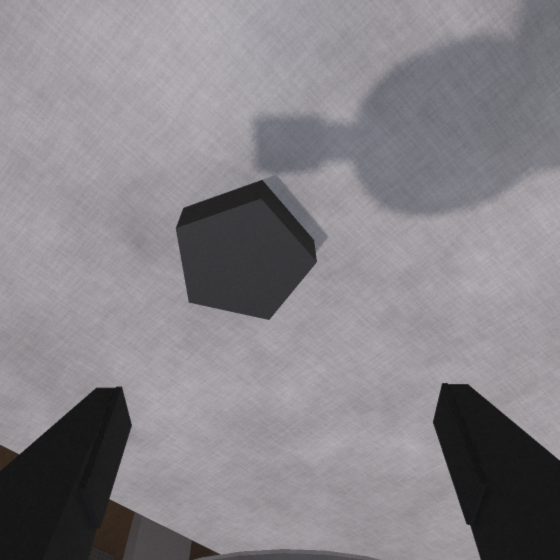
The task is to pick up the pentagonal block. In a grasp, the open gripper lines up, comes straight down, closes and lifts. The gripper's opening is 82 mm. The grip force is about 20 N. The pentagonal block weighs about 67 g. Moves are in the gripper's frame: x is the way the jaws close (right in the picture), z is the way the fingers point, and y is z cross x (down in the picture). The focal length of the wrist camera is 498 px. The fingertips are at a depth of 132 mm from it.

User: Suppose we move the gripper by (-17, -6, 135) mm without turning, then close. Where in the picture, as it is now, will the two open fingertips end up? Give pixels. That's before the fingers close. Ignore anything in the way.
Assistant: (159, 184) and (328, 182)

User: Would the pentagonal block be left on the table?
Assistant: Yes

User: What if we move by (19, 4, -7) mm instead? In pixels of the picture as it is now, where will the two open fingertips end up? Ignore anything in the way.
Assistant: (198, 437) and (515, 433)

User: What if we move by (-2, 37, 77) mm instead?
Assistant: (181, 330) and (369, 328)

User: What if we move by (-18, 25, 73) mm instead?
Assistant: (138, 314) and (335, 312)

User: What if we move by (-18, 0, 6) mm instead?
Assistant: (69, 388) and (366, 385)

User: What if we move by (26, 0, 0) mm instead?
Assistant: (224, 404) and (534, 401)

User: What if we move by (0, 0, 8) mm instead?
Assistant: (135, 382) and (428, 379)

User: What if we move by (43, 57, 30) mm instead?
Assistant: (289, 450) and (505, 448)

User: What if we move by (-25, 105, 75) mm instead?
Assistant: (151, 437) and (313, 435)
